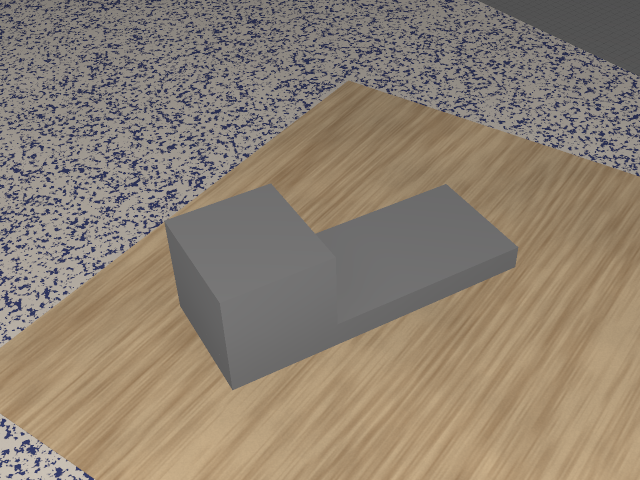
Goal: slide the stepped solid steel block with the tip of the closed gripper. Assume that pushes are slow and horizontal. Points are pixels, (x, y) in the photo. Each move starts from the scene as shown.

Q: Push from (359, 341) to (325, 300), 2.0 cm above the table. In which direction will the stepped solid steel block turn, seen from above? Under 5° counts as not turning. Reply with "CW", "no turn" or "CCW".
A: no turn

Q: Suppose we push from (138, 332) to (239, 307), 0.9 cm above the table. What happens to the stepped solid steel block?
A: It slides along with almost no turn.

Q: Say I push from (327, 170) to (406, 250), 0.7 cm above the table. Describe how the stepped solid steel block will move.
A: It slides, and turns clockwise by about 25° (seen from above).

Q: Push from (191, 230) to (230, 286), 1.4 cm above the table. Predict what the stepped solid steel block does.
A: It slides, and turns counterclockwise by about 15° (seen from above).

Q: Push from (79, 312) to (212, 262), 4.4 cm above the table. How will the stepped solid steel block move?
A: It slides along with almost no turn.
